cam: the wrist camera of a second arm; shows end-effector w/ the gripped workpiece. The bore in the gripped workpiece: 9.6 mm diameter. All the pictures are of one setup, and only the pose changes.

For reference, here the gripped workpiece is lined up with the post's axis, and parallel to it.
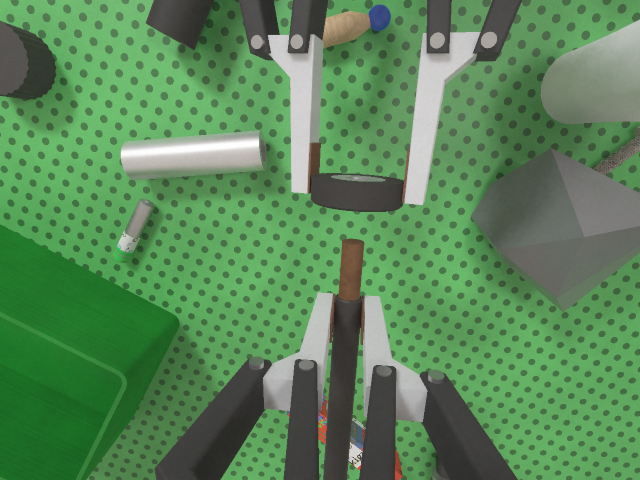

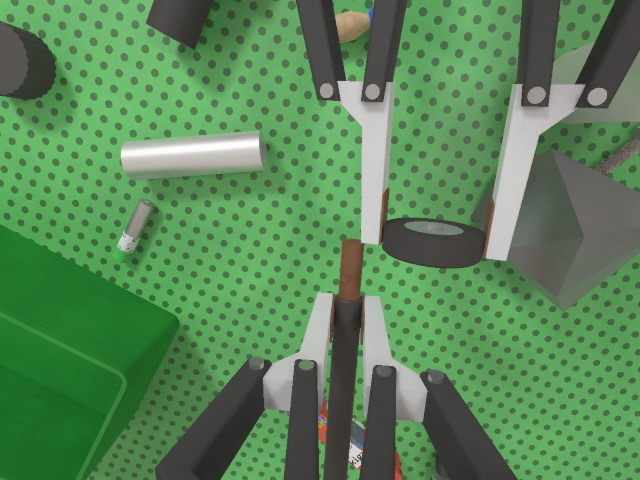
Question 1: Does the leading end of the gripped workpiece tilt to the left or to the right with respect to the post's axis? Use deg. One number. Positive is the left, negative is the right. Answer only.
0
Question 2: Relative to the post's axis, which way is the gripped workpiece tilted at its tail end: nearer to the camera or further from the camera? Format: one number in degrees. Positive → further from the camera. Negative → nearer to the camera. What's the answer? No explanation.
0
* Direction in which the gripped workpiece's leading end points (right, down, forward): [-0.05, 0.96, 0.27]
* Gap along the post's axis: 0.2 mm

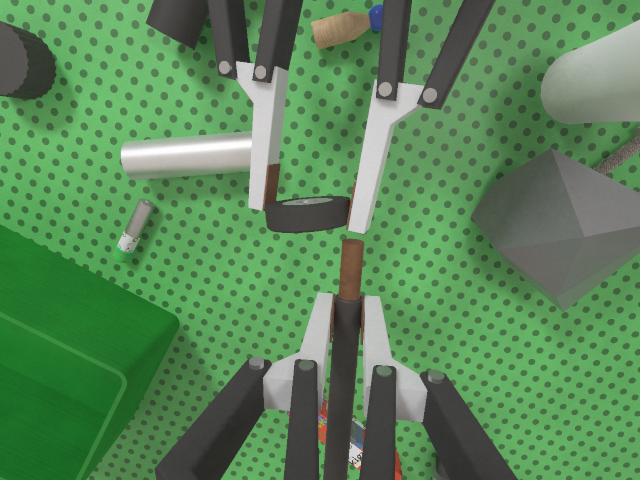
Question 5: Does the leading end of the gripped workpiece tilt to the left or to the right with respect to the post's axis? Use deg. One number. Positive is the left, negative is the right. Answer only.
-8
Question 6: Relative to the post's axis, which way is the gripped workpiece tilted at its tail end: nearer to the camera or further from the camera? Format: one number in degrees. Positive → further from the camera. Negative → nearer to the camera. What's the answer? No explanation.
3
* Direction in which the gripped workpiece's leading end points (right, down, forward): [0.08, 0.97, 0.22]
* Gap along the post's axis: 3.6 mm
